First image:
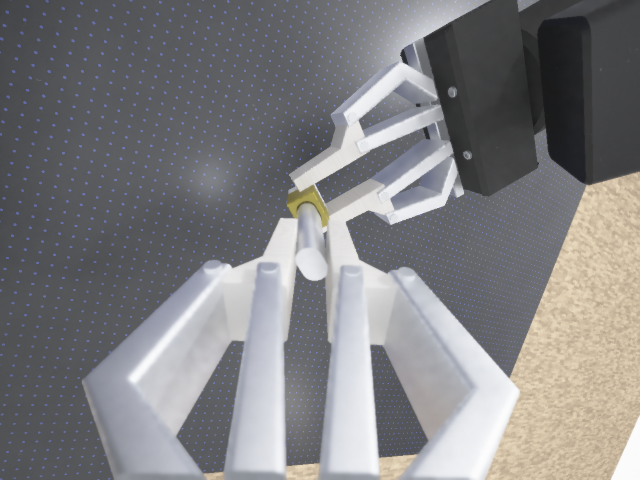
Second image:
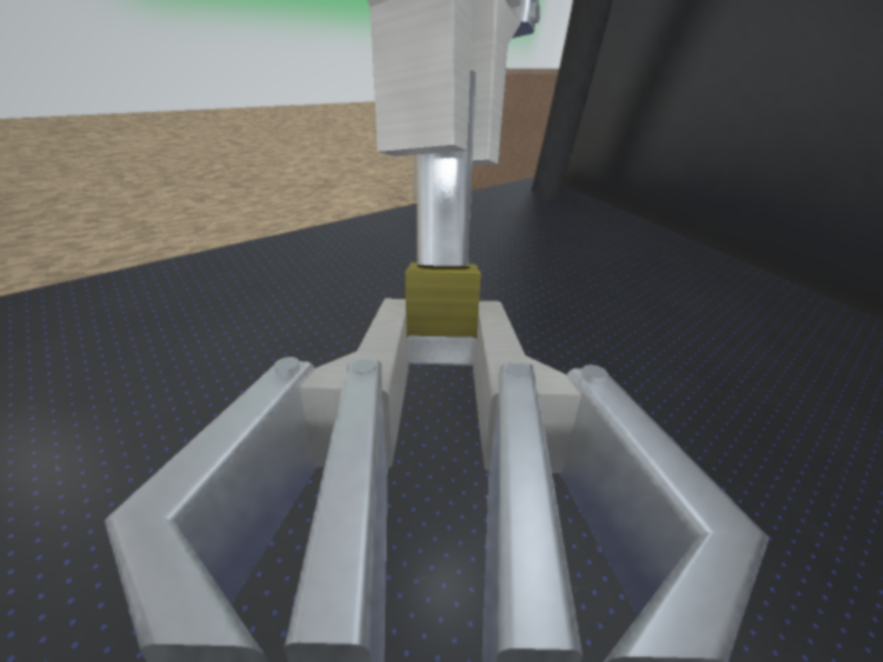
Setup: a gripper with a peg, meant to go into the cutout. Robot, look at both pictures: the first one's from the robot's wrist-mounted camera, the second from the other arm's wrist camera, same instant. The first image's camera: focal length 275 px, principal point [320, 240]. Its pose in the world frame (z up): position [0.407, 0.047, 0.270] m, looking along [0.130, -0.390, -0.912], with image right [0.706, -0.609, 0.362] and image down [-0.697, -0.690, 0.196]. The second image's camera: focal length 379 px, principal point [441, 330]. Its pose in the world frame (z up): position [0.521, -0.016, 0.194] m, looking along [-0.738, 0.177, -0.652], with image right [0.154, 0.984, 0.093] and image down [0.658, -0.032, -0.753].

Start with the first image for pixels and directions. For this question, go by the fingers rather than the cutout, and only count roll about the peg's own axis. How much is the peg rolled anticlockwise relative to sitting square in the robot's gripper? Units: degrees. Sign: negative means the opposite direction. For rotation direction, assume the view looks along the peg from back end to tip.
30
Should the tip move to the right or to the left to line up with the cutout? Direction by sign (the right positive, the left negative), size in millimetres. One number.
0
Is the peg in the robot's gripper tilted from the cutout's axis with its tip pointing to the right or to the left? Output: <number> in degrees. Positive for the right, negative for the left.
0
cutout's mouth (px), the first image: [309, 214]
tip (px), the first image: [309, 216]
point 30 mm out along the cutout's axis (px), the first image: [310, 242]
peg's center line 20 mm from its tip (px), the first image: [310, 233]
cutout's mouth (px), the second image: [443, 266]
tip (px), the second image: [442, 262]
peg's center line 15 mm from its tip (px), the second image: [444, 207]
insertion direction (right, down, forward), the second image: [-0.02, 0.95, 0.31]
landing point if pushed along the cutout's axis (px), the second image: [442, 266]
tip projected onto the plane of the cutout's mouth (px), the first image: [309, 215]
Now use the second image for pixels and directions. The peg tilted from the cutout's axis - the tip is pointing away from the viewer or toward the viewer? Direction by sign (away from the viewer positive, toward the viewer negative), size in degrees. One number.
0
